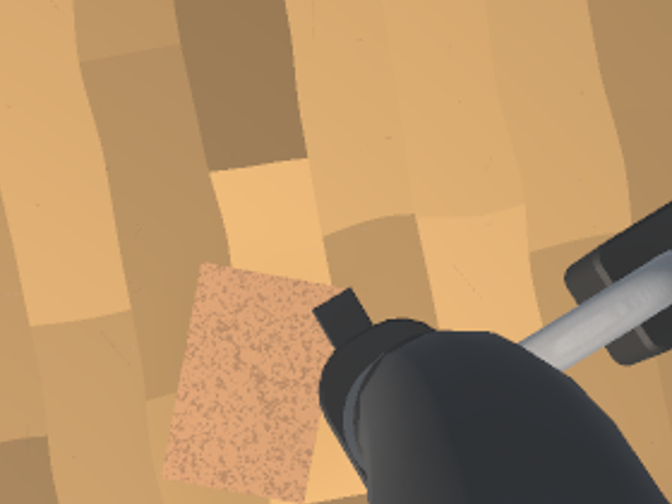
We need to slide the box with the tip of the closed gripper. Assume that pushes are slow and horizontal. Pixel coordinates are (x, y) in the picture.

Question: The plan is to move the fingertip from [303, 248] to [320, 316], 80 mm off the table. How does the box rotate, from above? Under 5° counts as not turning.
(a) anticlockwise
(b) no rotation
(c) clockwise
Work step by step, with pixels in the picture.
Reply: In the picture, it goes mostly down.
The center of mass is at [258, 386].
The push's line passes right of the center of mass.
Pushing down, right of the center of mass, turns it clockwise.
Answer: c
